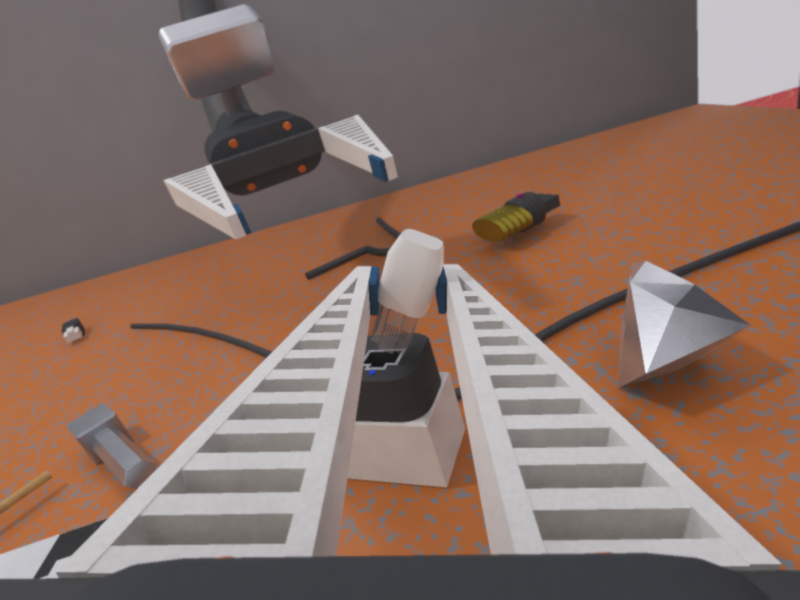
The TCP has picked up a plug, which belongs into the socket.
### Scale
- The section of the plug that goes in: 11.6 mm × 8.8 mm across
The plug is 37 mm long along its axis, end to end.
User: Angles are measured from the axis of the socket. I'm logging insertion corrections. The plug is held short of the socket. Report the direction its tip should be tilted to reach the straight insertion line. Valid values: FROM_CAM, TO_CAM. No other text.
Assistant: TO_CAM

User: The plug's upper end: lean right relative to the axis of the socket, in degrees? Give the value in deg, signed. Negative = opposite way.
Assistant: 28.5

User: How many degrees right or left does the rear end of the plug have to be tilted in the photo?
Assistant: 28.5° left.

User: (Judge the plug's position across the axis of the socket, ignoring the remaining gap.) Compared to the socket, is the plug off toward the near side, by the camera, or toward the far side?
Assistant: Toward the near side, 2.5 mm.

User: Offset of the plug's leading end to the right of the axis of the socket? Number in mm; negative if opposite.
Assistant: 4.0

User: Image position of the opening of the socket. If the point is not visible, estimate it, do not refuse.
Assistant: (382, 357)

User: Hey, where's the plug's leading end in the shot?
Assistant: (390, 342)

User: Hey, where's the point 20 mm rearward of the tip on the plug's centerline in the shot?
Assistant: (406, 289)

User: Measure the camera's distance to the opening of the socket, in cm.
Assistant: 15.3 cm

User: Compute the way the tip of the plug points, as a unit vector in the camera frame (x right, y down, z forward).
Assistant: [-0.25, 0.83, 0.50]

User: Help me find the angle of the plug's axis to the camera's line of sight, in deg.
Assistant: 54.9

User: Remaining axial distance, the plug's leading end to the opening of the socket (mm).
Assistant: 5.6 mm

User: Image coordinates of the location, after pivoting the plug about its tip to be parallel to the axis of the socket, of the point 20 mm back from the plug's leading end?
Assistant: (371, 287)

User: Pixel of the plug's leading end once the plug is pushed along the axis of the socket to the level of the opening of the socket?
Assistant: (395, 356)
